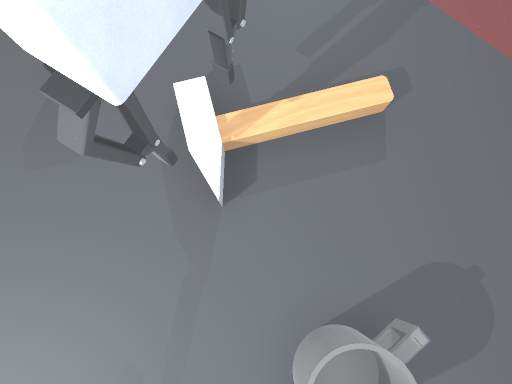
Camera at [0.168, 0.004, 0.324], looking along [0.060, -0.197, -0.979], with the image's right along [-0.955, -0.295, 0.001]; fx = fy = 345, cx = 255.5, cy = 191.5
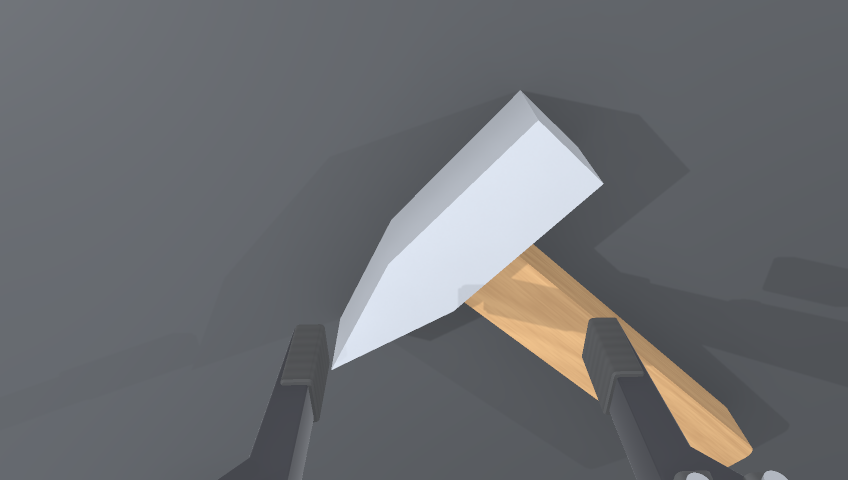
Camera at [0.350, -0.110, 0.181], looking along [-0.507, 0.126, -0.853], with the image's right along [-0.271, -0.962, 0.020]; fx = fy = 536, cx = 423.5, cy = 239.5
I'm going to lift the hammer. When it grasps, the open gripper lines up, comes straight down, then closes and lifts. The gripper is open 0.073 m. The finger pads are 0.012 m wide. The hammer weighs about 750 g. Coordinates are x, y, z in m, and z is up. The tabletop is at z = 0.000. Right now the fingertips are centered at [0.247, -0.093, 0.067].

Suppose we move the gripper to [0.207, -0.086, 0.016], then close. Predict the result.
A finger hits the hammer on the way in.

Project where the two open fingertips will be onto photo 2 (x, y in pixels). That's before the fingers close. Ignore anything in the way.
[364, 332] and [545, 328]

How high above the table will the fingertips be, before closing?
0.016 m

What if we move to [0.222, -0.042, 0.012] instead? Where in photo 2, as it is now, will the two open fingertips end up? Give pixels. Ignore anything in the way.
[249, 322] and [430, 318]

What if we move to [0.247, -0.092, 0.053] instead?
[331, 312] and [569, 307]

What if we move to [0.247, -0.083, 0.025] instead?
[316, 269] and [524, 264]
